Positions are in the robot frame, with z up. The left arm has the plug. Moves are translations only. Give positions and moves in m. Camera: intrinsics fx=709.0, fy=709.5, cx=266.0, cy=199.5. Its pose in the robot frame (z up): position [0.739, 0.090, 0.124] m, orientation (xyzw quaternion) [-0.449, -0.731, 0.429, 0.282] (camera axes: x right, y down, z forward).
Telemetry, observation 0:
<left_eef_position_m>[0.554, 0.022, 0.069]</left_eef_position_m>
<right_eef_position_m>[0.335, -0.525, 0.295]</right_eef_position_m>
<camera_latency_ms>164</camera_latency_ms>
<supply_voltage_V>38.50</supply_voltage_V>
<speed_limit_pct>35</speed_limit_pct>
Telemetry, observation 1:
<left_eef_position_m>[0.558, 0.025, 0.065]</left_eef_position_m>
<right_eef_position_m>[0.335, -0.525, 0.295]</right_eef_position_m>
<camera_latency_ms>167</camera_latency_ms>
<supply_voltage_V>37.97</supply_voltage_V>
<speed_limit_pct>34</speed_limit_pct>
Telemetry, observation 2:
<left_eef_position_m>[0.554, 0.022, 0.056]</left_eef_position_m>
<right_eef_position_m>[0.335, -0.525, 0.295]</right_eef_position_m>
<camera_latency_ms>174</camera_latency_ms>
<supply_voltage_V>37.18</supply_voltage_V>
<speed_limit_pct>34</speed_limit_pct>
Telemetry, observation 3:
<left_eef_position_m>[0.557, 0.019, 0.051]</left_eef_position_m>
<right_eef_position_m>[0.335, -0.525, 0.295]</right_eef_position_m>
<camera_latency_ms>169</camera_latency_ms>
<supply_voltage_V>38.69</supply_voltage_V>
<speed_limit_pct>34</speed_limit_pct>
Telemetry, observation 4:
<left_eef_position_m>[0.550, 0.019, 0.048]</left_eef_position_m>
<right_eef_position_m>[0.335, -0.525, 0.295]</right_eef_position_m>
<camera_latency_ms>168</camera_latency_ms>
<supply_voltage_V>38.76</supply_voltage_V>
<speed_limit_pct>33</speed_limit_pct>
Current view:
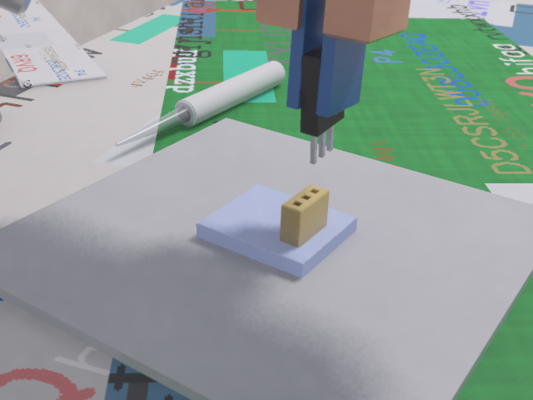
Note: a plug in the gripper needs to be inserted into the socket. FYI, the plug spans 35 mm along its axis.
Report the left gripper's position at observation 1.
[0.558, 0.025, 0.065]

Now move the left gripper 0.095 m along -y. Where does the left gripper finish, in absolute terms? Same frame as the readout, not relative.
[0.550, -0.076, 0.048]

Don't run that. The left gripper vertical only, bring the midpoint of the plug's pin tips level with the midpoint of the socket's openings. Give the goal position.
[0.550, 0.019, 0.038]
